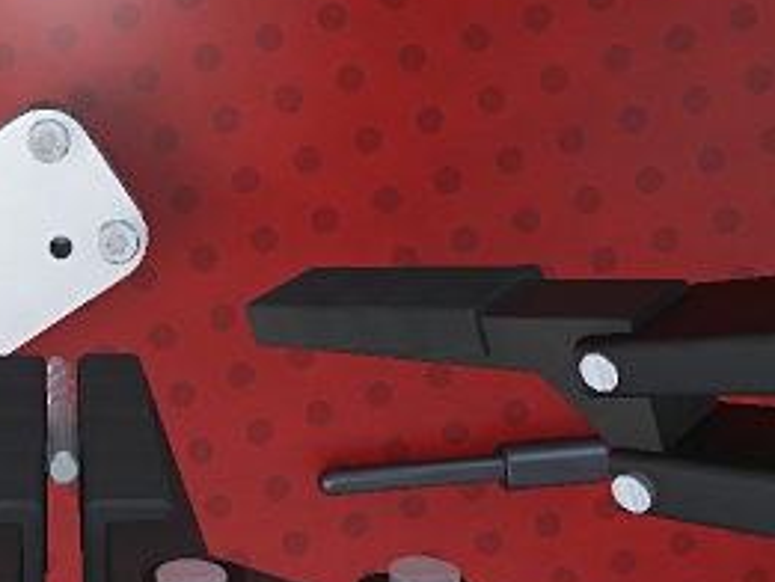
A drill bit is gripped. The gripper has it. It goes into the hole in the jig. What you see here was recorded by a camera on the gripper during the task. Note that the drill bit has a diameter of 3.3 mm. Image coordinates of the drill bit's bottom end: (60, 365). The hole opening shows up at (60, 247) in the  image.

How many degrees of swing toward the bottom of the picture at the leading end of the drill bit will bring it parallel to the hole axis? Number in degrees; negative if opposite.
-5
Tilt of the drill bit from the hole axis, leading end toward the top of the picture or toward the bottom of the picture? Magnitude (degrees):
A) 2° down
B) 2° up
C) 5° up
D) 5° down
D
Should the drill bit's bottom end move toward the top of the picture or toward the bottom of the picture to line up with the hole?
up
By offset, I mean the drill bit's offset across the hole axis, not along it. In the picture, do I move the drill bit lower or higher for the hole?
Move it higher in the picture.
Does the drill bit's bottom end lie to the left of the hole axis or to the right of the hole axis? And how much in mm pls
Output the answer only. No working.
0 mm
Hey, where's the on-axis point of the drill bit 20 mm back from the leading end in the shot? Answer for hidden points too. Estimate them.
(61, 400)
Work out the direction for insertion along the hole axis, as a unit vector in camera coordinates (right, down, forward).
[-0.01, -0.16, 0.99]
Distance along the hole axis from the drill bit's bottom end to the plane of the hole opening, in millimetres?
Unclear when looking along the axis: roughly 31 to 54 mm. A look from the side would settle it.
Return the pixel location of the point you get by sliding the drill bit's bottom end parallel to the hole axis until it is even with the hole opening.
(59, 290)
